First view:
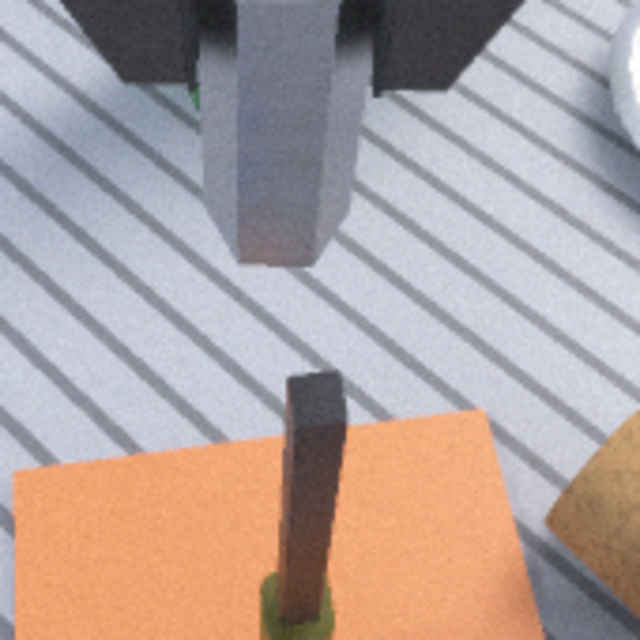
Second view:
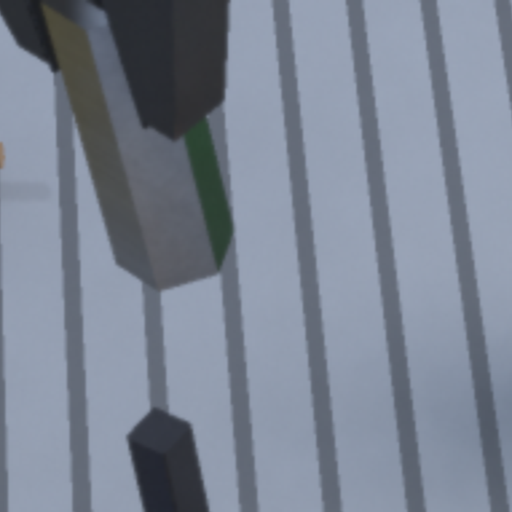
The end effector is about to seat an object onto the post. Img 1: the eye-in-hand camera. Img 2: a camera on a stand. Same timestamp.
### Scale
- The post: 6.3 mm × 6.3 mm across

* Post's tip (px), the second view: (158, 430)
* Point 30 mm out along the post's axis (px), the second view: (122, 263)
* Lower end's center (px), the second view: (176, 248)
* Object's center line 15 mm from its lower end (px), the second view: (153, 165)
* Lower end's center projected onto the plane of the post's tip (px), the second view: (198, 360)

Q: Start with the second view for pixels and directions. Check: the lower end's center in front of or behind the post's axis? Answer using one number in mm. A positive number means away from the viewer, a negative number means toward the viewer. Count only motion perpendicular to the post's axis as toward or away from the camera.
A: 11.4

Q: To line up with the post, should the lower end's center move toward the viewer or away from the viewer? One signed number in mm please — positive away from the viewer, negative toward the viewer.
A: -11.4
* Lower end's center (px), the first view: (277, 210)

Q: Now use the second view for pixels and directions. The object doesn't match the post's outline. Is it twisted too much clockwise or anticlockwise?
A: clockwise

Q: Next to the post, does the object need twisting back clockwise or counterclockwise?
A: counterclockwise

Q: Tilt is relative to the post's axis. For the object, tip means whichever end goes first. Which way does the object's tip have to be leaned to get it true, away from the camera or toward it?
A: Toward

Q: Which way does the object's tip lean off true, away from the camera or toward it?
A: Away

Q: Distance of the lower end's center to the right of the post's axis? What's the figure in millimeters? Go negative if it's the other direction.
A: 7.0

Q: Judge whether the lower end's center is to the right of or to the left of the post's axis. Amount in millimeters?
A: 7.0 mm right
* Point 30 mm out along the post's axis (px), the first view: (330, 266)
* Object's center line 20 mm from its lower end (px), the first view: (281, 109)
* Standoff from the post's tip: 20.3 mm
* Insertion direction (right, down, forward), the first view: [-0.02, 0.64, 0.77]

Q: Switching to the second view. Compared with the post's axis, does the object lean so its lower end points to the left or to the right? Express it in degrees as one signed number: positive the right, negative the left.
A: 2.5
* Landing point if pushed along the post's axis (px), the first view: (274, 301)
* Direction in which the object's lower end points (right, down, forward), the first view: [-0.02, 0.59, 0.81]
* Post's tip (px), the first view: (317, 398)
